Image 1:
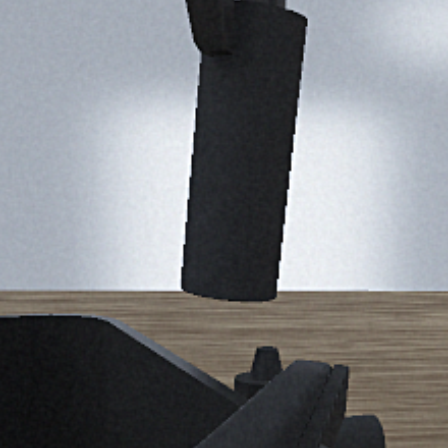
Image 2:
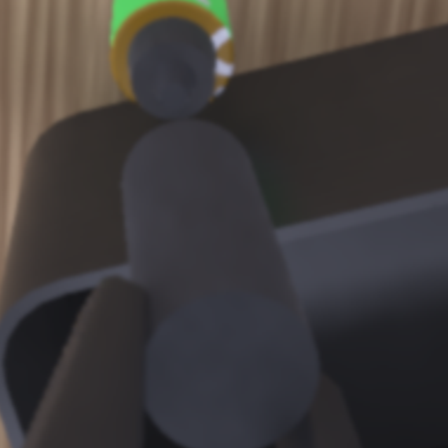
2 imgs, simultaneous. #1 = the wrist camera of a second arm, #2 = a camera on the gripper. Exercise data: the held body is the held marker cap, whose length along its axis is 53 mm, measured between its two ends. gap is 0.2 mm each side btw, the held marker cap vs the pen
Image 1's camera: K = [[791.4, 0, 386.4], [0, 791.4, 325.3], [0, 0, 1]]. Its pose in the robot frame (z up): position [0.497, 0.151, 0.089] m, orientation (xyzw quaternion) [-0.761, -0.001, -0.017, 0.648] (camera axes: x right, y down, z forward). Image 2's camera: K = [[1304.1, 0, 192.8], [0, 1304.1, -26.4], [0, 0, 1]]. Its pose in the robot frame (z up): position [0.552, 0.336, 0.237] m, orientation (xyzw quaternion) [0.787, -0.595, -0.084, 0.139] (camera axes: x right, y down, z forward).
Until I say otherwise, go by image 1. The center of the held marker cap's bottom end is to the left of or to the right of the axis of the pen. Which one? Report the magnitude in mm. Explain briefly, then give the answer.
Leading end at (228, 292), pen at (266, 348)
Gap along the axis ≈ 11.7 mm
Pushed straight on, it lands at (228, 351)
Its miss has a component of 38.1 px to the left
Scale that way ≈ 5.03 px/mm
Offset = 38.1 / 5.03 = 7.6 mm
=> 7.6 mm left

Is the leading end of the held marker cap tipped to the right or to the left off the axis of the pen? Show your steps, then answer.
Leading end at (228, 292)
50 mm back along its center line: (255, 28)
If it were straight, that would be at (227, 27)
The difference has a component of 28.0 px to the right
At about 5.46 px/mm, that's 28.0 / 5.46 = 5.1 mm
Its back end leans asin(5.1 / 50) = 6° that way, so its leading end points to the left
=> left

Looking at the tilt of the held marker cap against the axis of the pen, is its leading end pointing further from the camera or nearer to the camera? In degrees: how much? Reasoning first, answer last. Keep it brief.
If it were straight, the held marker cap would be seen about 83° from end-on
It's seen about 81° from end-on
Its back end leans 83 - 81 = 2° nearer to the camera, so its leading end points further from the camera
=> 2 deg further

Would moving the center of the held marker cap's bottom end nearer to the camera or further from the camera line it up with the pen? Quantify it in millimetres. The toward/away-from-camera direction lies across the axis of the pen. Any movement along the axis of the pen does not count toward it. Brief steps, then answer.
Image 1: leading end at (228, 292), pen at (266, 348)
Image 2: leading end at (187, 180), pen at (173, 97)
Let g be the gap along the axis, d the offset away from image 1's camera, and s the offset to the right in image 1
s ≈ -7.6 mm
In image 1 it looks 10.9 mm out along the axis: 0.98 g + 0.19 d = 10.9
In image 2 it looks 1.4 mm across the axis (right is positive): -0.99 d + 0.17 s = 1.4
Solving: g = 11.6 mm, d = -2.7 mm
=> 2.7 mm further
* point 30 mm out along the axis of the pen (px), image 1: (267, 199)
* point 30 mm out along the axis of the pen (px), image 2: (178, 192)
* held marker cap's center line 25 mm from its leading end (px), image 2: (204, 256)
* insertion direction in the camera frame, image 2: [-0.03, -0.32, 0.95]
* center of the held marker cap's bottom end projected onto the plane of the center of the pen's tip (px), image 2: (185, 144)
